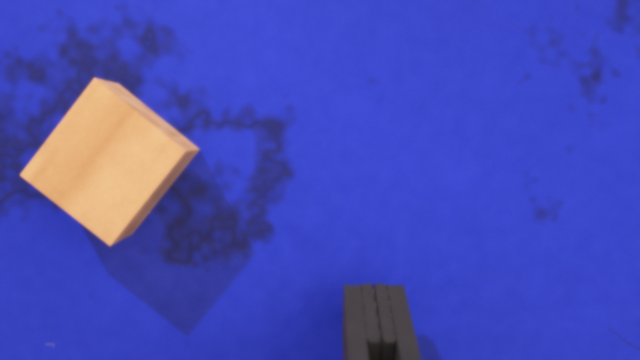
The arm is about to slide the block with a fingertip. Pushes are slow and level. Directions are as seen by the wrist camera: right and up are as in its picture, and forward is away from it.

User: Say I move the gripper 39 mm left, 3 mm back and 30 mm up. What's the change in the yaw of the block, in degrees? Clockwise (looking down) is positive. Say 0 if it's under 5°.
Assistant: -30

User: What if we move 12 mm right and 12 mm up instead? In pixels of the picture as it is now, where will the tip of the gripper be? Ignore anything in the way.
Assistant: (433, 248)
